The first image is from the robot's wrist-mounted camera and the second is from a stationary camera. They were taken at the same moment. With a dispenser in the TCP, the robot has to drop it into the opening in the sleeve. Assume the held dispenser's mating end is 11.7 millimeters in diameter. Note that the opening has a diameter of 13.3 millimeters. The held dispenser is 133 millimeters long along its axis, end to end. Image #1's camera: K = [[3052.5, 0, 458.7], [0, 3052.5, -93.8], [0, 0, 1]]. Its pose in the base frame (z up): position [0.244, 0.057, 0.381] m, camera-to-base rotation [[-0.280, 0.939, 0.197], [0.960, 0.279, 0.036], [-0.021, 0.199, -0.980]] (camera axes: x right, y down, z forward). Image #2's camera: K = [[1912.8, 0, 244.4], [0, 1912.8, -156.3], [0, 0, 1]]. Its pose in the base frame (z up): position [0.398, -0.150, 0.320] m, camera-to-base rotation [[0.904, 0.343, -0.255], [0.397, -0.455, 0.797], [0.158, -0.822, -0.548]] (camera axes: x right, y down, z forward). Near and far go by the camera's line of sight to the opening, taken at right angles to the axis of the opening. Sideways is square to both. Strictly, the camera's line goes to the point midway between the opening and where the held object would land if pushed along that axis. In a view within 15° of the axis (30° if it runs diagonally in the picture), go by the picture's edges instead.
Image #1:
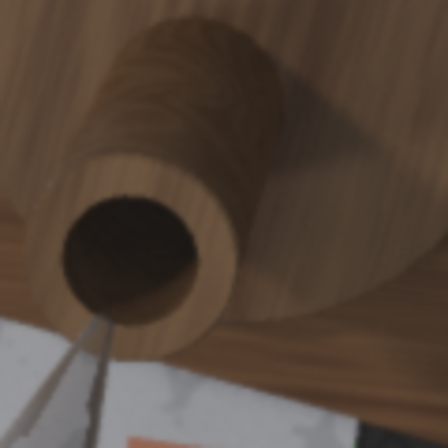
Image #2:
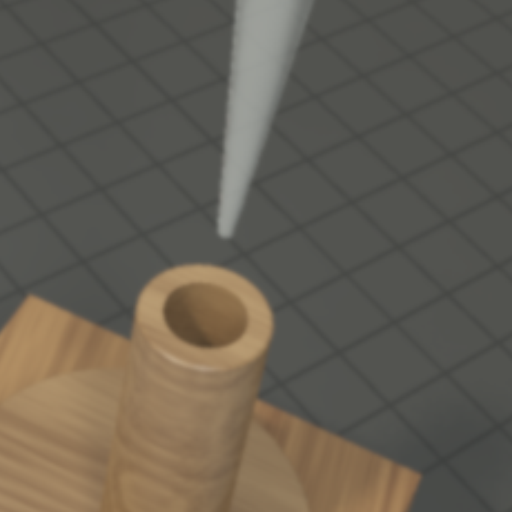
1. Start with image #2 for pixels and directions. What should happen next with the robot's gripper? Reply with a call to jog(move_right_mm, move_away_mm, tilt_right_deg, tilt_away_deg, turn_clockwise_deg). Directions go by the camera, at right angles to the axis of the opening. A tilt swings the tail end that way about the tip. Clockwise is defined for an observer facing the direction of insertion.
jog(-0.3, 0.3, 0, 0, 0)
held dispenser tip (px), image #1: [101, 327]
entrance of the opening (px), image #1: [130, 260]
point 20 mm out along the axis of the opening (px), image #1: [102, 330]
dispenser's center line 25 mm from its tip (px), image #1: [59, 427]
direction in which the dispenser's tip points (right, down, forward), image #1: [0.02, -0.20, 0.98]
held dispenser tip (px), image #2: [225, 231]
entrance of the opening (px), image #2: [205, 314]
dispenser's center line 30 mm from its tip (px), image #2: [258, 77]
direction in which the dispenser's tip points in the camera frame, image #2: [-0.16, 0.82, 0.55]
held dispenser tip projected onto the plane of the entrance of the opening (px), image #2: [207, 316]
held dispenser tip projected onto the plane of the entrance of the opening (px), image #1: [127, 263]
